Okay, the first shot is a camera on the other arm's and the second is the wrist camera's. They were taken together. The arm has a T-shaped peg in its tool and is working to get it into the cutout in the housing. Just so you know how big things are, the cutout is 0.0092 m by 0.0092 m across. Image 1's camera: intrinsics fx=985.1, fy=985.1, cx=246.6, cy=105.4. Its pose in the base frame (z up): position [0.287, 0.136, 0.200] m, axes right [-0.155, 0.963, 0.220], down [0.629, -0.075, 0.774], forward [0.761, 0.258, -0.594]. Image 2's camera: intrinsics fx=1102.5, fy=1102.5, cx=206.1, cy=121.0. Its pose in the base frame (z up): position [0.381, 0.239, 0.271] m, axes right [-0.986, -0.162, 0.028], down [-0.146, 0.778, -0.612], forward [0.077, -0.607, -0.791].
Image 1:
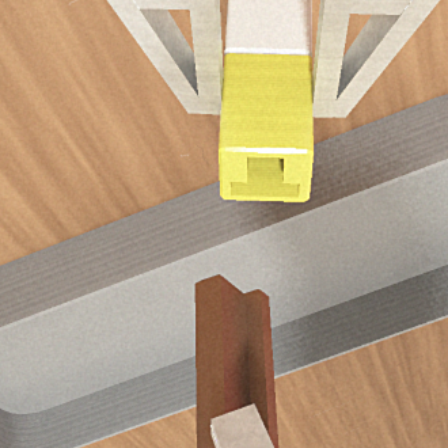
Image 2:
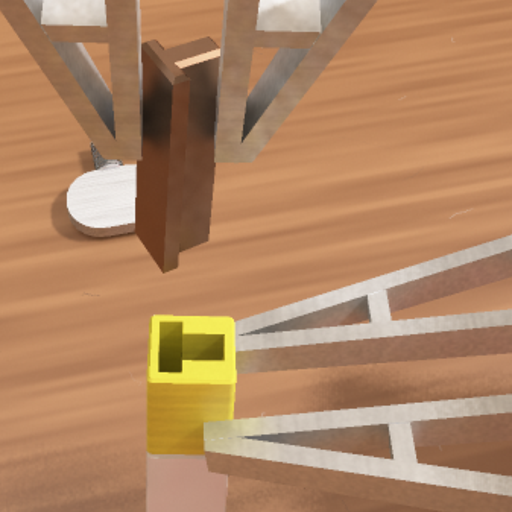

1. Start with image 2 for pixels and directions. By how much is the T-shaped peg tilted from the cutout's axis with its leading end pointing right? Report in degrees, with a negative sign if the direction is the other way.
-1
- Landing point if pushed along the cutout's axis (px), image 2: (173, 321)
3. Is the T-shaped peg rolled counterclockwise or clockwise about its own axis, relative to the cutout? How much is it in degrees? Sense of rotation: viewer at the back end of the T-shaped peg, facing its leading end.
Counterclockwise, 30°
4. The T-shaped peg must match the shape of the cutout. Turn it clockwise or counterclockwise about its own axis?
Clockwise
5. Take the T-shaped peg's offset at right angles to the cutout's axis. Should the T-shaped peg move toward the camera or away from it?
toward
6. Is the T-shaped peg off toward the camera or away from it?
away
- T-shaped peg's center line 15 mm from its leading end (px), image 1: (228, 405)
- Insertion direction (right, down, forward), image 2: [-0.04, 0.79, 0.61]
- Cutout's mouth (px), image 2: (191, 346)
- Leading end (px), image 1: (224, 288)
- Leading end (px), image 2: (175, 245)
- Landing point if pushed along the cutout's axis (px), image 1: (230, 187)
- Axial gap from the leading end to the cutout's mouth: 14.9 mm
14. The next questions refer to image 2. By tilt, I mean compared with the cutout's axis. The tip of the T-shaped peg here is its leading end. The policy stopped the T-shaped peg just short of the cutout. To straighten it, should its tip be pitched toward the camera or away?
Its tip should be pitched toward the camera.
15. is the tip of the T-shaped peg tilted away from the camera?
yes
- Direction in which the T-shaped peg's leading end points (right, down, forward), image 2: [-0.06, 0.74, 0.67]
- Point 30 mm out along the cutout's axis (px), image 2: (198, 182)
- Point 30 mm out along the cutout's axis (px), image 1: (259, 400)
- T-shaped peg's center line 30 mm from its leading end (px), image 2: (186, 71)
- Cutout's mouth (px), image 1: (265, 177)
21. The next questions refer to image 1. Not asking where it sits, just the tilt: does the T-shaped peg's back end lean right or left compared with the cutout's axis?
Right
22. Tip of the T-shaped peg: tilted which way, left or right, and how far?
4° to the left
